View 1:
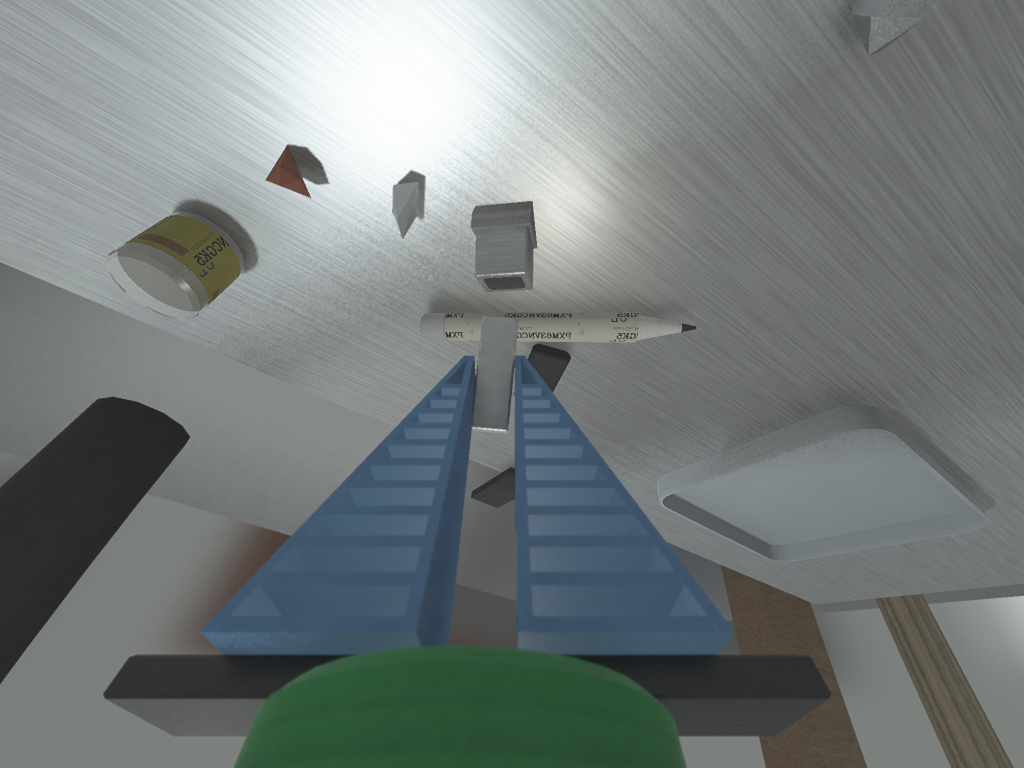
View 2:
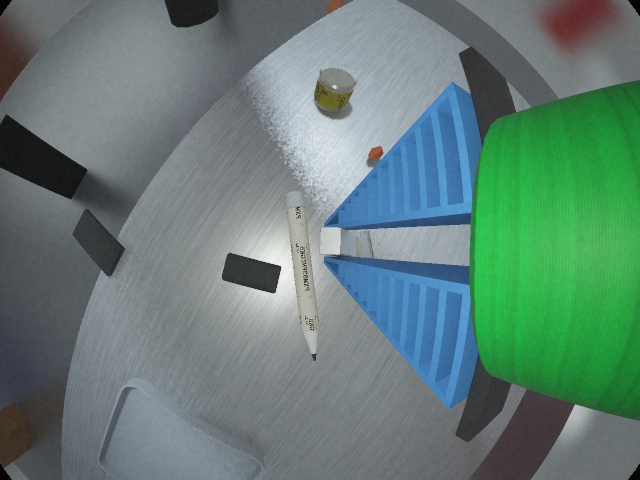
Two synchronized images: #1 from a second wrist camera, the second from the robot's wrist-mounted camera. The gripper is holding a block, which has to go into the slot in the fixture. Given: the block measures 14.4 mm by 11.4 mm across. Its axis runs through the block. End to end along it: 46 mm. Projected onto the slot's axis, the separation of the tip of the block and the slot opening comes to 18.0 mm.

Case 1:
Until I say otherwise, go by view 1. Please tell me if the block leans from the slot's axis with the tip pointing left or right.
right
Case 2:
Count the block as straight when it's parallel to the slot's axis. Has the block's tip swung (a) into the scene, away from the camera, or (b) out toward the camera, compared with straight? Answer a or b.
a
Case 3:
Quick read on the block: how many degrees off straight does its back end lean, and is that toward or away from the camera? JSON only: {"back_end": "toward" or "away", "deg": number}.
{"back_end": "toward", "deg": 6.3}
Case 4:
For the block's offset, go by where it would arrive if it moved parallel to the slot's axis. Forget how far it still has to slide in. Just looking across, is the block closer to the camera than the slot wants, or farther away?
closer
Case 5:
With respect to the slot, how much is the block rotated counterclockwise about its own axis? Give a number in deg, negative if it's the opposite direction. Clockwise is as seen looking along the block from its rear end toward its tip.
-11.1
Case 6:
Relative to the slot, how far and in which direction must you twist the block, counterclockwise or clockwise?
Twist it 11.1° counterclockwise.
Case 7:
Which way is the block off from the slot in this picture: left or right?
left
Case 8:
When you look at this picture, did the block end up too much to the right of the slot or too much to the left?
left
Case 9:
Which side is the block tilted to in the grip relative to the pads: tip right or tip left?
right
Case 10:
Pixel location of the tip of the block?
(500, 321)
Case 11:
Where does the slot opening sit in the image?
(504, 283)
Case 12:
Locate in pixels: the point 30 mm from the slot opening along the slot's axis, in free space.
(503, 351)
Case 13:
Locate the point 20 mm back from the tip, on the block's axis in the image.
(496, 368)
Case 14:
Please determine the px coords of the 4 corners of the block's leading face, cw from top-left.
(483, 315), (517, 318), (517, 327), (485, 325)
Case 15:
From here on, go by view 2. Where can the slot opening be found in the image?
(350, 247)
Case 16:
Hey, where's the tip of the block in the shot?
(348, 246)
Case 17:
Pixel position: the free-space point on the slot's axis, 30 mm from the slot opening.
(337, 248)
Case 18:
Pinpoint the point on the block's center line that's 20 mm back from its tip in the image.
(341, 244)
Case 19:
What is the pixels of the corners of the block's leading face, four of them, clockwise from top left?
(341, 236), (355, 236), (355, 256), (340, 256)
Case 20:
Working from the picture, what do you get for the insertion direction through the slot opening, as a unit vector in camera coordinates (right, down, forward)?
[0.42, 0.02, 0.91]
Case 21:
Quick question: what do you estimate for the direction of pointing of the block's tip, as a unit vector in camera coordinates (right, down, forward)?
[0.31, 0.09, 0.95]
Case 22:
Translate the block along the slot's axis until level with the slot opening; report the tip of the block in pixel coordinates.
(355, 246)
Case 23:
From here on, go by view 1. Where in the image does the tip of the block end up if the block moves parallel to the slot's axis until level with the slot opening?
(501, 280)
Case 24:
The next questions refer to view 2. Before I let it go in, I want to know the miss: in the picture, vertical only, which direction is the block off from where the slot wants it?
Up
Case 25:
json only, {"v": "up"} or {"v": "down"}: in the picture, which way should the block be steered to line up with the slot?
{"v": "down"}
